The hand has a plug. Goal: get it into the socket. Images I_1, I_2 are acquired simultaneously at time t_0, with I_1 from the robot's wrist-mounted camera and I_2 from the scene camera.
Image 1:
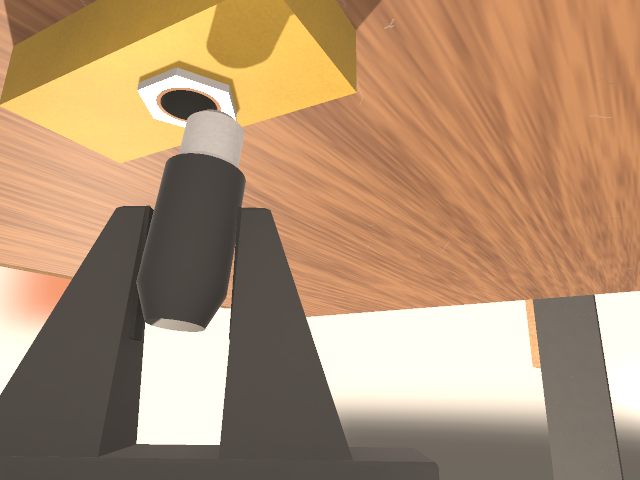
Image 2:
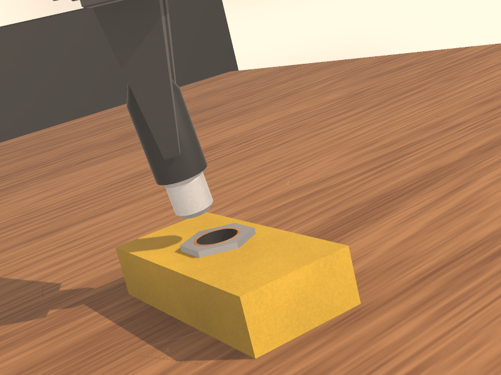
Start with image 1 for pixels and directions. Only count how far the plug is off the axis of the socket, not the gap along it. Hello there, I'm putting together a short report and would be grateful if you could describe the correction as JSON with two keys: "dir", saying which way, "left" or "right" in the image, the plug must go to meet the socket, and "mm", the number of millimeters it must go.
{"dir": "left", "mm": 7}
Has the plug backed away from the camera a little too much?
No
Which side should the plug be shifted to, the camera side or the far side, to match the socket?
The far side, 7 mm.
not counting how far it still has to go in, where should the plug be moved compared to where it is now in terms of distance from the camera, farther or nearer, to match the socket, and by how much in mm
farther, 7 mm
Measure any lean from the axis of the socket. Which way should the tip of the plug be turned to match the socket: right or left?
Left
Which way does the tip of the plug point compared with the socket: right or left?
Right
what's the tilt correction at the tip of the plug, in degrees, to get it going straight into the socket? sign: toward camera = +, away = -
+4°
